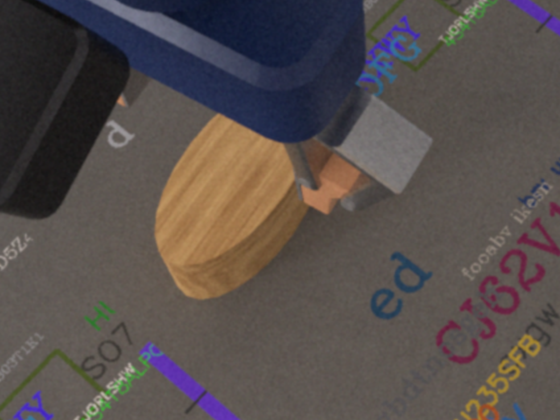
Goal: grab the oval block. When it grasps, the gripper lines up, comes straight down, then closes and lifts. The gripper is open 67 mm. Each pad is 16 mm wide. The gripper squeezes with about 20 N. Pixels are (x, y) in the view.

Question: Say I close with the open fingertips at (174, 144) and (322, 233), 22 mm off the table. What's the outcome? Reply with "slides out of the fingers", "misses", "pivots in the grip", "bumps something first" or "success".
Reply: success
